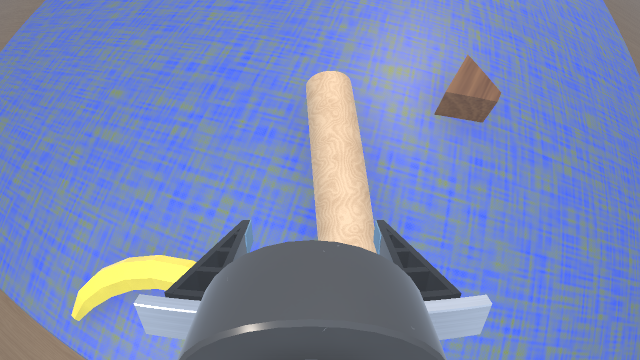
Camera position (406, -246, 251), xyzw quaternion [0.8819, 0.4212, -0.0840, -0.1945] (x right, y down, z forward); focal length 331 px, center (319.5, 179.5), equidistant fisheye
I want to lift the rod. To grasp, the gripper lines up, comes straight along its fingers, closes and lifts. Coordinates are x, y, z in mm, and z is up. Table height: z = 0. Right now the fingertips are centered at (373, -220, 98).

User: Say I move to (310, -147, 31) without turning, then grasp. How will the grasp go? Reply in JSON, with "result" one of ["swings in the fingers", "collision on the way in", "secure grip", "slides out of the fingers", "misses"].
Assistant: {"result": "secure grip"}

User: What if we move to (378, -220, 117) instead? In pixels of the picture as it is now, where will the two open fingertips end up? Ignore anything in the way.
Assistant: (251, 228) and (390, 228)

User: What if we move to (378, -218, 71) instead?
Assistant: (268, 249) and (374, 248)

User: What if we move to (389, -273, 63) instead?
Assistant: (205, 321) and (309, 326)

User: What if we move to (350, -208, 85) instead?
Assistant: (250, 192) and (358, 192)
